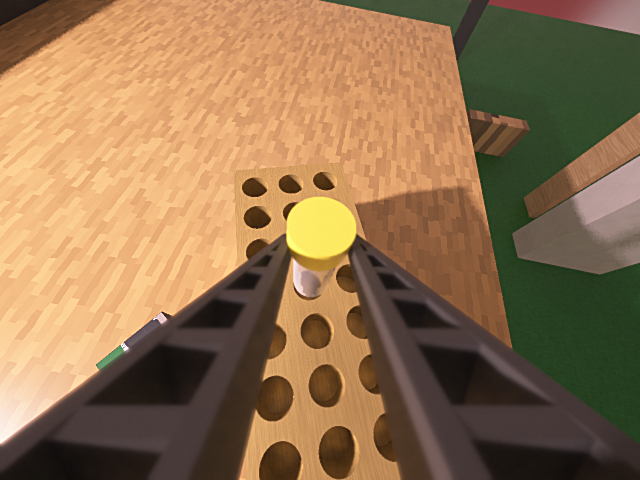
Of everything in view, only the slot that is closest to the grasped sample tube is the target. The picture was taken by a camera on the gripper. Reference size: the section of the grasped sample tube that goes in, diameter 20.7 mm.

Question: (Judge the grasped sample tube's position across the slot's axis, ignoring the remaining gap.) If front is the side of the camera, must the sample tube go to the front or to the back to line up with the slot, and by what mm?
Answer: To the back, 5.7 mm.
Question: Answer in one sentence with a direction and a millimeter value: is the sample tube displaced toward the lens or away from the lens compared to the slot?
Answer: It is displaced 5.7 mm toward the lens.
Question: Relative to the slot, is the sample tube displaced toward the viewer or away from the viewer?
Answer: Toward the viewer
